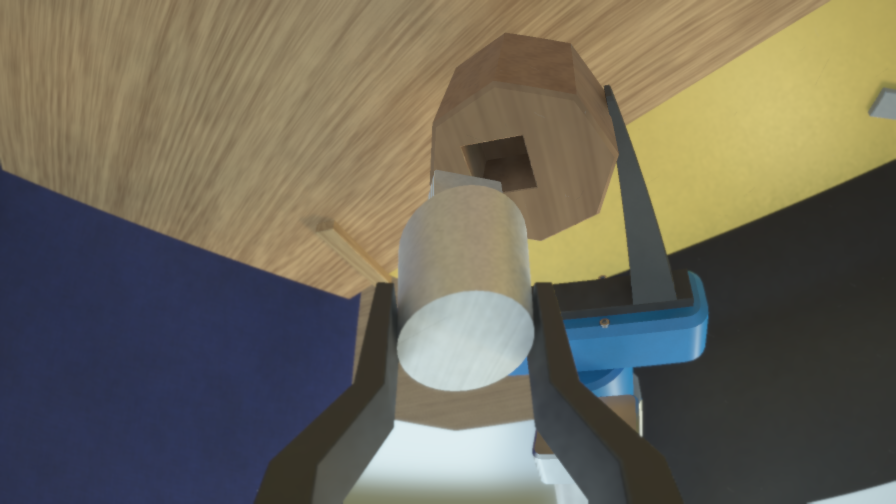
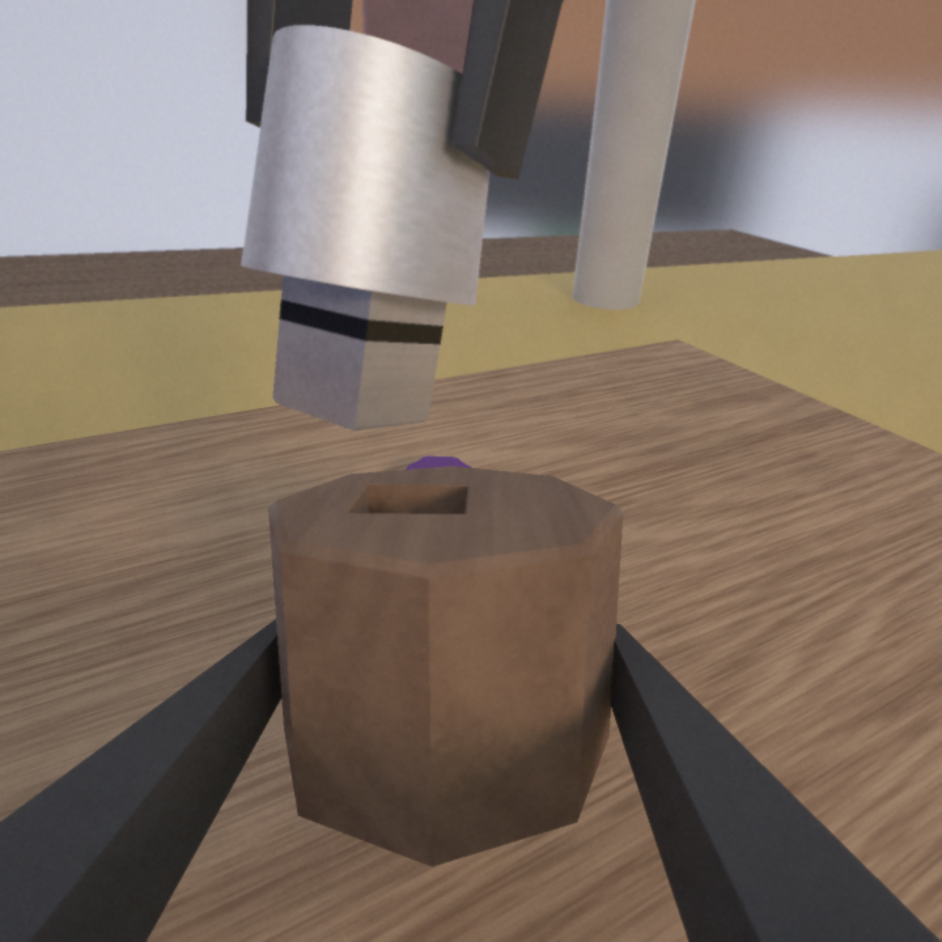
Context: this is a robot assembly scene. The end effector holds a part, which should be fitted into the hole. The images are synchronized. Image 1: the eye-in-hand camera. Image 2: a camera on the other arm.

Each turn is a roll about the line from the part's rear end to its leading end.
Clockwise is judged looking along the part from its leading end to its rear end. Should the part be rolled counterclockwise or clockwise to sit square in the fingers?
Clockwise
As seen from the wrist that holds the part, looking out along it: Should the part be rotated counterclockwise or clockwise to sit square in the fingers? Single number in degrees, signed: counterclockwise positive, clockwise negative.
13
